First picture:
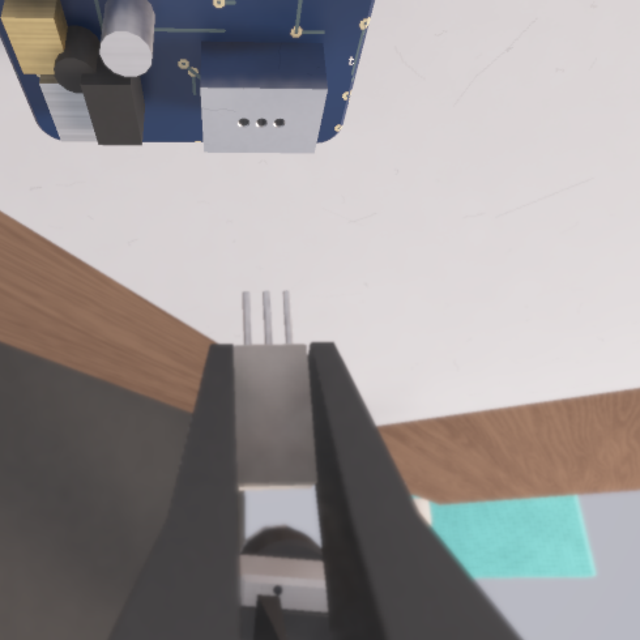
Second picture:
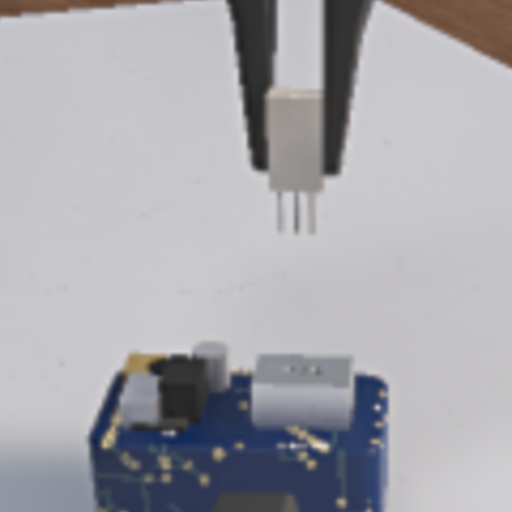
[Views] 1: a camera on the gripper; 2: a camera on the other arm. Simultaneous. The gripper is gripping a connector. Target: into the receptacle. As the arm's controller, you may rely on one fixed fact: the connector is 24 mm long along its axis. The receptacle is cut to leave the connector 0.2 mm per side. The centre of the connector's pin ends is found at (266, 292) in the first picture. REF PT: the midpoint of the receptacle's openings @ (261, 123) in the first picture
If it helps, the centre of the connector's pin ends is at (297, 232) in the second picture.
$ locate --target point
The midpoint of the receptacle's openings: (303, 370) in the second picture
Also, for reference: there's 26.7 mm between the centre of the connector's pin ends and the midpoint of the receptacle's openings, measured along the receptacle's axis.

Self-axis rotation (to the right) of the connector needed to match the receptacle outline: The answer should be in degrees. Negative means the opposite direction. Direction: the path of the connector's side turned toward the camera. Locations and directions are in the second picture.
-1
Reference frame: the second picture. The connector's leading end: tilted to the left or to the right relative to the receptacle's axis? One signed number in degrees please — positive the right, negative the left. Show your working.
Leading end at (297, 232)
20 mm back along its center line: (295, 117)
If it were straight, that would be at (293, 116)
The difference has a component of 1.7 px to the right
At about 6.32 px/mm, that's 1.7 / 6.32 = 0.3 mm
Its tail end leans asin(0.3 / 20) = 1° that way, so its leading end points to the left
Answer: -1
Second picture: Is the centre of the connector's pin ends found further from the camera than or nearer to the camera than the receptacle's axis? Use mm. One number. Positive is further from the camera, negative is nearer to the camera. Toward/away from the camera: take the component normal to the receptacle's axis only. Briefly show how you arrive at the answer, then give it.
The second picture: leading end at (297, 232), receptacle at (303, 370)
The first picture: leading end at (266, 292), receptacle at (261, 123)
Let g be the gap along the axis, d the offset away from the second picture's camera, and s the offset to the right in the second picture
s ≈ -0.2 mm
In the second picture it looks 23.1 mm out along the axis: 0.89 g + 0.46 d = 23.1
In the first picture it looks 19.7 mm out along the axis: 0.7 g - 0.71 d - 0.02 s = 19.7
Solving: g = 26.7 mm, d = -1.4 mm
Answer: -1.4
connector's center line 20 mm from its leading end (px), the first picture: (274, 450)
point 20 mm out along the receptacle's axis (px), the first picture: (265, 241)
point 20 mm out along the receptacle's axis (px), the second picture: (299, 266)
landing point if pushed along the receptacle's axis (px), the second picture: (302, 373)
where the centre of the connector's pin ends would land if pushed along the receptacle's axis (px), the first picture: (260, 129)
